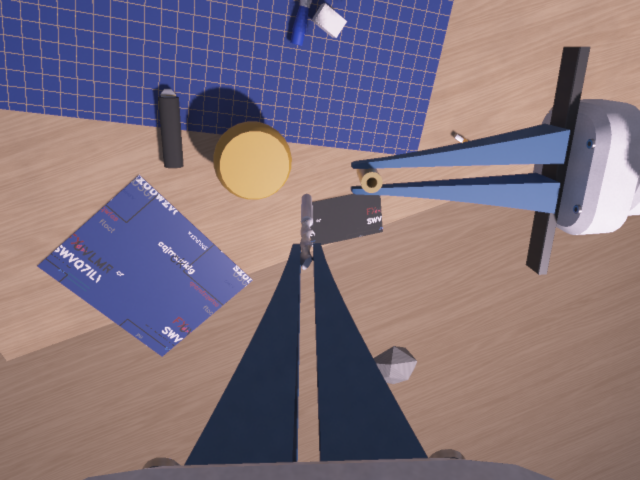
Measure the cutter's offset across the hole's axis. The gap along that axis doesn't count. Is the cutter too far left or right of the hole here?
left
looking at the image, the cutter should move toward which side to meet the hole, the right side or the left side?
the right side
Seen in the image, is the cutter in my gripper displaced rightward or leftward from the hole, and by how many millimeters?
Leftward, 32.4 mm
